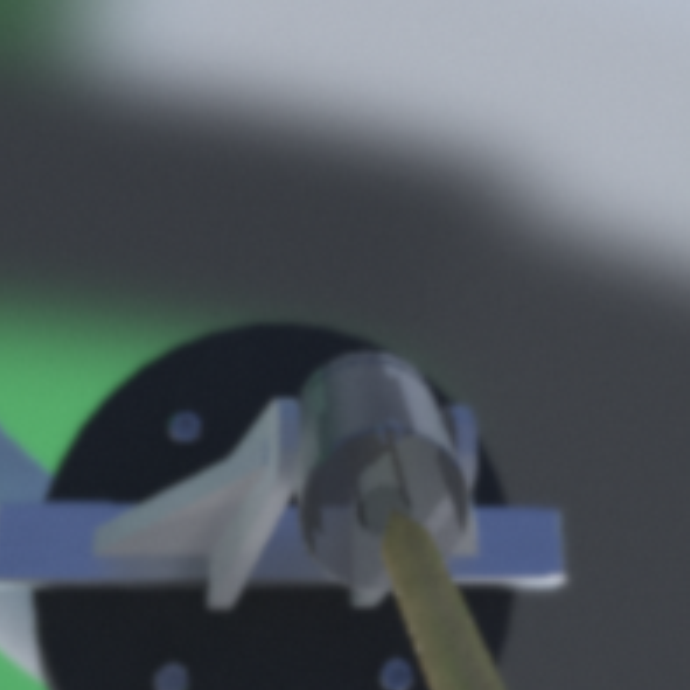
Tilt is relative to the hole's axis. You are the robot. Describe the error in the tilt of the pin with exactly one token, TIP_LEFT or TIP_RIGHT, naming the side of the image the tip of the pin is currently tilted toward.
TIP_LEFT

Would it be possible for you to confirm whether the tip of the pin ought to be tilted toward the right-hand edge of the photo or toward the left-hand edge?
It ought to be tilted toward the right-hand edge.

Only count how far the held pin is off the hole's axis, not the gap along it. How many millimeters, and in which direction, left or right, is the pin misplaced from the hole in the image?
0.8 mm, right

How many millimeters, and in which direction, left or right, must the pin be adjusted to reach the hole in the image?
0.8 mm, left

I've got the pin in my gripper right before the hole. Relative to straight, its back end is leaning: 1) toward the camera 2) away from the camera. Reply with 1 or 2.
2

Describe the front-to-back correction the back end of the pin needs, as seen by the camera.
Leaning toward the camera

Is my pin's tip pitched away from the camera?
No.

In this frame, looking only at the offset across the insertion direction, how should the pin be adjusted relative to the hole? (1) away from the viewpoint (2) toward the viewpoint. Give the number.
1

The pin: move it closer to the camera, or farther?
Farther
